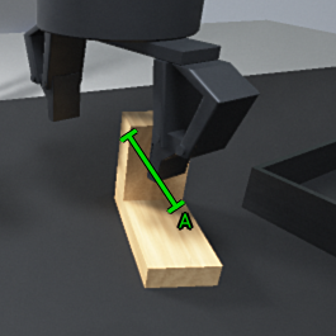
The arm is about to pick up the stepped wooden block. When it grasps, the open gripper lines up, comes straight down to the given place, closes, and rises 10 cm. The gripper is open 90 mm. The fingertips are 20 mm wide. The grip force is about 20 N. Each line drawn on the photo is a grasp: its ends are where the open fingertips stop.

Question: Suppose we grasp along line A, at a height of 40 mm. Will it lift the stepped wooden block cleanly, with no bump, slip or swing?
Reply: Yes.
